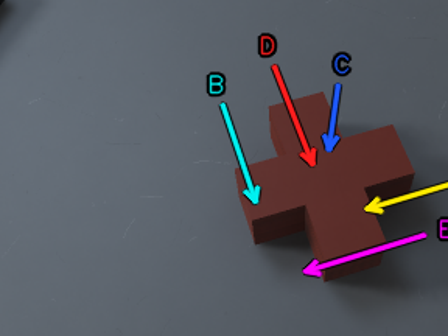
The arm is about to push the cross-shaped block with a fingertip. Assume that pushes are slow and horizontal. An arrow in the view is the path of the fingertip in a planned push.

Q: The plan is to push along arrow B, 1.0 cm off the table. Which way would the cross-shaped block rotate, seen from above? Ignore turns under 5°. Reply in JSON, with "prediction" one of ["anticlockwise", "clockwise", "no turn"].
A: {"prediction": "anticlockwise"}
